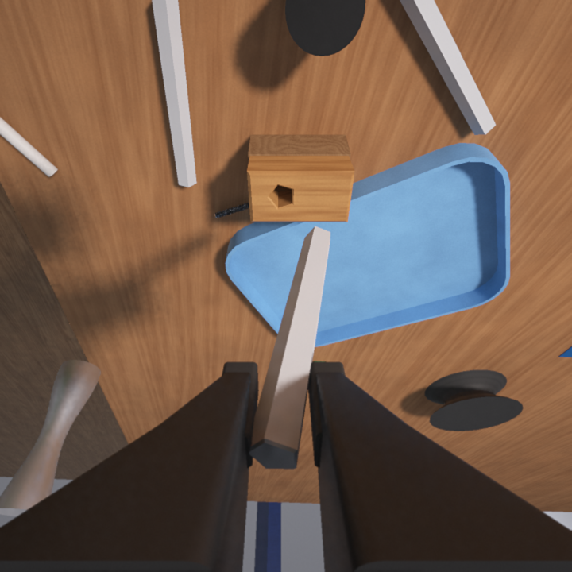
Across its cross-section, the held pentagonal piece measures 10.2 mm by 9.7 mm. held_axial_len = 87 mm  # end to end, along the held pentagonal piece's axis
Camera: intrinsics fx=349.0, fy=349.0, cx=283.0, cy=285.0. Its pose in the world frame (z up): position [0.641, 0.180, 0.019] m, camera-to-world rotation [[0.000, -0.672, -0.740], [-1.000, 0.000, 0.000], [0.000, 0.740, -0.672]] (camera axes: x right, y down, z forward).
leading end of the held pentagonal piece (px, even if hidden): (318, 238)
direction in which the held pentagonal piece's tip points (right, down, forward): [0.18, -0.57, 0.80]
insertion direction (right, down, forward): [0.00, -0.64, 0.76]
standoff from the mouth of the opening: 42.5 mm
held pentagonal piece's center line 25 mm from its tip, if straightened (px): (324, 279)
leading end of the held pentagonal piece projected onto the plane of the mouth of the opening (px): (311, 189)
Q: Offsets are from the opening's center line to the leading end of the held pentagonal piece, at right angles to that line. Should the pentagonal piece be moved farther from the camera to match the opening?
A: Yes
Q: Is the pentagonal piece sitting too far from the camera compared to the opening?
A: No
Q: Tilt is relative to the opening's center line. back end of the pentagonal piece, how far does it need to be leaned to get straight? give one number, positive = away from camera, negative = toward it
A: +5°
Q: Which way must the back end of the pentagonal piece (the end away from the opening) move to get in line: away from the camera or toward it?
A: Away from the camera
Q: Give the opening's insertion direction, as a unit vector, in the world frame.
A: [-0.13, 0.00, -0.99]
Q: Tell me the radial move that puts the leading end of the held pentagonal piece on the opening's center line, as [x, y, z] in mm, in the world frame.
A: [-3.8, 14.2, 0.5]
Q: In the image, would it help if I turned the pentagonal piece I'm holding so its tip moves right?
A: No
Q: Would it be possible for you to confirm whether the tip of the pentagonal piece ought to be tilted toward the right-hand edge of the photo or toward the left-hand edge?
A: It ought to be tilted toward the left-hand edge.
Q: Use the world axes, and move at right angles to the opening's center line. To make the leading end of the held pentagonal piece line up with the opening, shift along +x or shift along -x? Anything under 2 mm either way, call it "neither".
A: -x
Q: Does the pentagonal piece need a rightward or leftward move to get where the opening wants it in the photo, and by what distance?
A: Leftward, 14.5 mm
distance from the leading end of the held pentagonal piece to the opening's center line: 14.7 mm
